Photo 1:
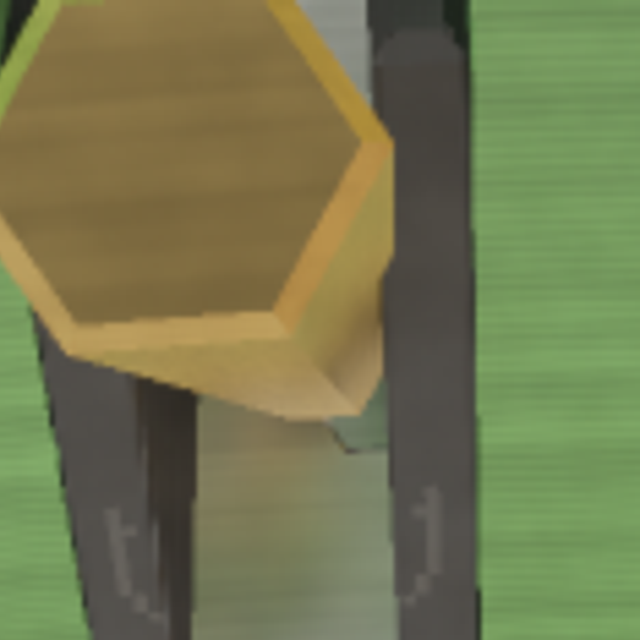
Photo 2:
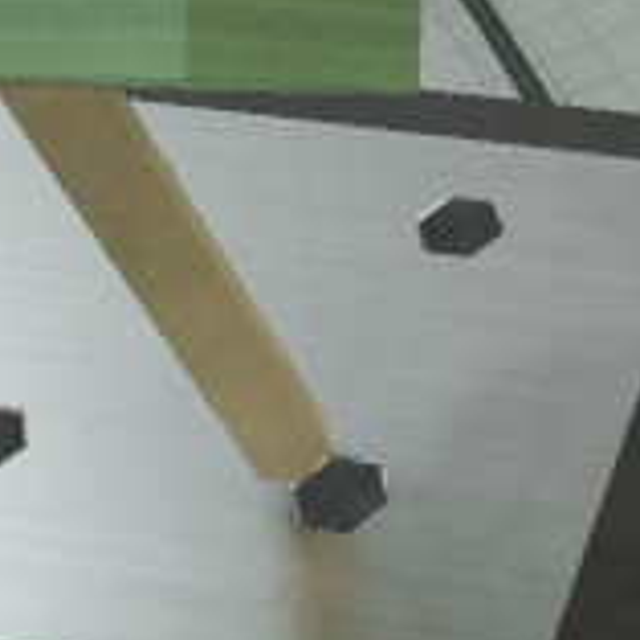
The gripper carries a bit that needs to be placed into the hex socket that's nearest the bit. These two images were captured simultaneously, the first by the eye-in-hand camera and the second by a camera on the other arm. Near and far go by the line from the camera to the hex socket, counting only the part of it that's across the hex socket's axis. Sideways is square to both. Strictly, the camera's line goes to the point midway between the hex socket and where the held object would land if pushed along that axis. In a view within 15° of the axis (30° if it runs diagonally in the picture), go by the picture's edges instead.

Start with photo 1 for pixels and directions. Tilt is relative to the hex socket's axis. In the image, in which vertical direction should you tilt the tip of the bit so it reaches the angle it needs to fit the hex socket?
Down

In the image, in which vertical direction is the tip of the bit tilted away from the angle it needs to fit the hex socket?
Up

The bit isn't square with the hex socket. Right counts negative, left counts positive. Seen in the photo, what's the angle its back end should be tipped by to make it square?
-7°

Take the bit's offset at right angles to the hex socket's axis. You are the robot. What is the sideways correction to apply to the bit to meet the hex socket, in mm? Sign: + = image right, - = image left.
+3 mm

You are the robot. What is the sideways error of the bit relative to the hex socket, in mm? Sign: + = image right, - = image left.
-3 mm

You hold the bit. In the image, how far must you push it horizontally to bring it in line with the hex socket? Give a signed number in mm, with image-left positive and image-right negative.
-3 mm
